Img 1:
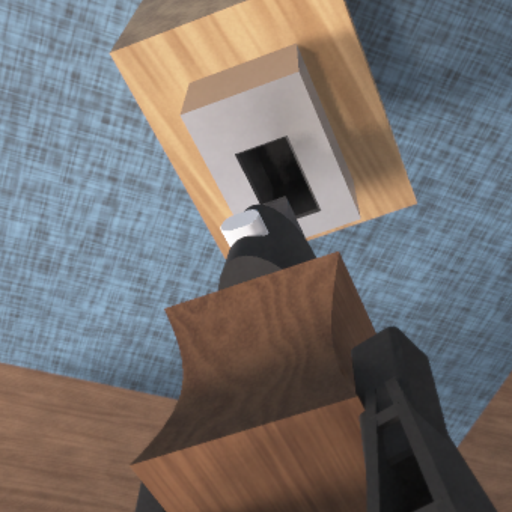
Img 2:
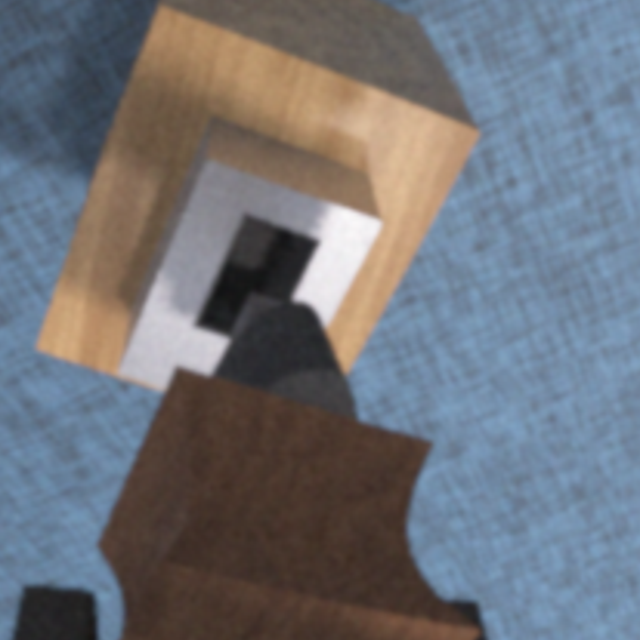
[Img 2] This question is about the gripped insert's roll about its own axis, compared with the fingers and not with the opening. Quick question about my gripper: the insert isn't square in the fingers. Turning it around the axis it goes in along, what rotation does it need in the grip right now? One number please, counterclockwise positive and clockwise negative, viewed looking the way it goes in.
18°

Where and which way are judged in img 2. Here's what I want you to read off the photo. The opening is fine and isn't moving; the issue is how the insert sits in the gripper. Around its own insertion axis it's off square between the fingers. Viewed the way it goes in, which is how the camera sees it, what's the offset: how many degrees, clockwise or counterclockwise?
18 degrees clockwise

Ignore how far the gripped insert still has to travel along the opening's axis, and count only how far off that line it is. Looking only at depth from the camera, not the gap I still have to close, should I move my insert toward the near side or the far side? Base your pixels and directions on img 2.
Toward the far side.
